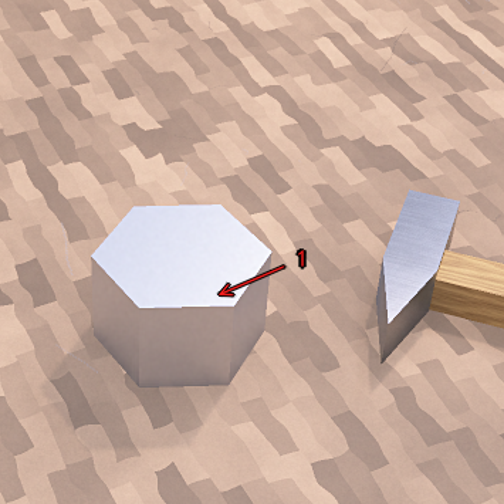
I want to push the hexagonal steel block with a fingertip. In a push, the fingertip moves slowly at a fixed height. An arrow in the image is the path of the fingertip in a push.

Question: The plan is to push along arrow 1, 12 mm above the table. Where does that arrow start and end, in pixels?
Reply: From [283, 266] to [220, 294]

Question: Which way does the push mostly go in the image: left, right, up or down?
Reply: left

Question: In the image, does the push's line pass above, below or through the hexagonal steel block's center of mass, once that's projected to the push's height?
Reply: Through it

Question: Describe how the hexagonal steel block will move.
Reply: It slides along with almost no turn.
